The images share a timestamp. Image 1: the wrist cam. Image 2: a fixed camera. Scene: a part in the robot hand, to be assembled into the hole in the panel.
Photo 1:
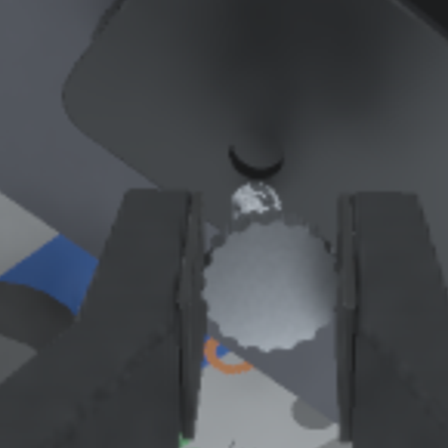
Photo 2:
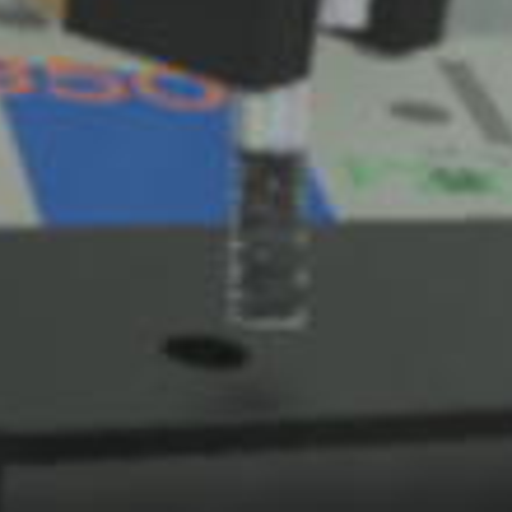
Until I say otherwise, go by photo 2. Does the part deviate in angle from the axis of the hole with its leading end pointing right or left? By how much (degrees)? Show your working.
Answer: Leading end at (267, 322)
10 mm back along its center line: (268, 189)
If it were straight, that would be at (281, 198)
The difference has a component of 13.1 px left
At about 13.54 px/mm, that's 13.1 / 13.54 = 1.0 mm
Its tail end leans asin(1.0 / 10) = 6° that way, so its leading end points right
=> 6° right
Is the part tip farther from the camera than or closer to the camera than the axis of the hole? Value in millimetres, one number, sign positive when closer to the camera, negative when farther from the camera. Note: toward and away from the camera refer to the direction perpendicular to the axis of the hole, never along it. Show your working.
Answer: Photo 2: leading end at (267, 322), hole at (205, 351)
Photo 1: leading end at (255, 205), hole at (256, 155)
Let g be the gap along the axis, d the offset away from photo 2's camera, and s the offset to the right in photo 2
s ≈ 4.4 mm
In photo 2 it looks 2.8 mm out along the axis: 0.92 g + 0.38 d = 2.8
In photo 1 it looks 1.3 mm across the axis (right is positive): 0.77 d + 0.64 s = 1.3
Solving: g = 3.9 mm, d = -2.0 mm
=> +2.0
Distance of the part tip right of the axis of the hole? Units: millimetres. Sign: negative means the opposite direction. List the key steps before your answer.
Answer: Leading end at (267, 322), hole at (205, 351)
Gap along the axis ≈ 3.9 mm
Pushed straight in, it lands at (261, 369)
Its miss has a component of 57.7 px right
Scale that way ≈ 13.24 px/mm
Offset = 57.7 / 13.24 = 4.4 mm
=> +4.4
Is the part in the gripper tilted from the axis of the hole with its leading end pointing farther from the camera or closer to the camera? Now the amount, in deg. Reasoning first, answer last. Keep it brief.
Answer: If it were straight, the part would be seen about 68° from end-on
It's seen about 83° from end-on
Its tail end leans 83 - 68 = 15° farther from the camera, so its leading end points closer to the camera
=> 15° closer
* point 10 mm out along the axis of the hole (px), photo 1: (246, 196)
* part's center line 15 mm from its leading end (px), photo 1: (263, 248)
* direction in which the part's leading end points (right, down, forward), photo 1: [-0.07, -0.32, 0.94]
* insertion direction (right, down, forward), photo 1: [0.11, -0.51, 0.86]
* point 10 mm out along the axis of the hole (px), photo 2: (218, 229)
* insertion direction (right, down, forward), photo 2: [-0.19, 0.85, 0.49]
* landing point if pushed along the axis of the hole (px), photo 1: (258, 189)
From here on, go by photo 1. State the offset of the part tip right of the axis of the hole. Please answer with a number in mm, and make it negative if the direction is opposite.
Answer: +1.2
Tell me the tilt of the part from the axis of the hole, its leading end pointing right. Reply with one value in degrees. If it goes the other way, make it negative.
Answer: -8
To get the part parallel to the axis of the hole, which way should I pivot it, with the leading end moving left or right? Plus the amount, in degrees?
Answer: 8° right
